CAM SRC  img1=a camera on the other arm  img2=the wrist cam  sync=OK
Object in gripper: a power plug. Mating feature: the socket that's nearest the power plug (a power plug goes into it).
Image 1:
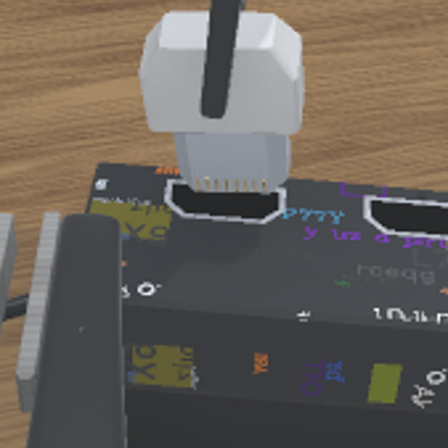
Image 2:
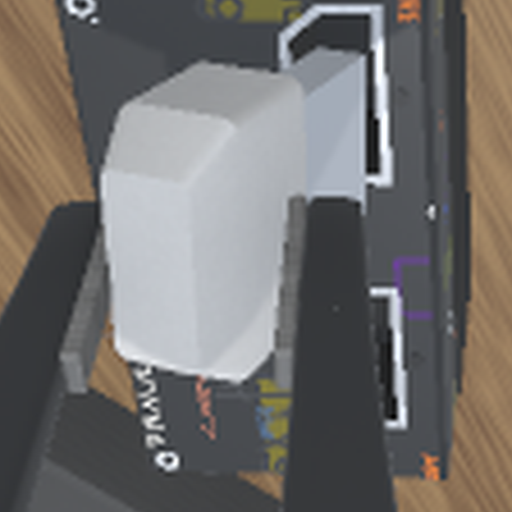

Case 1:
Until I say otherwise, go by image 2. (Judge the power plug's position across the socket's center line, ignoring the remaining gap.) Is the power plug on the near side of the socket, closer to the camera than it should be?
No
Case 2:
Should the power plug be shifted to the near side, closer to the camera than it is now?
Yes
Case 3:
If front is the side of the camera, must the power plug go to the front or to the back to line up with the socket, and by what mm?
To the front, 1.3 mm.
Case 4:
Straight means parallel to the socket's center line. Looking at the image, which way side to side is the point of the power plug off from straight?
Right
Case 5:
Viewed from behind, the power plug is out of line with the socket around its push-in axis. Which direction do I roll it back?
Counterclockwise
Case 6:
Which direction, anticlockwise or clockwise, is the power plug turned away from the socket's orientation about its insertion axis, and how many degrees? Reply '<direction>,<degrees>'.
clockwise,2
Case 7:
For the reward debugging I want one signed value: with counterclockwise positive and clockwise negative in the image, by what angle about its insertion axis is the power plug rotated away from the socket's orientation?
-2°
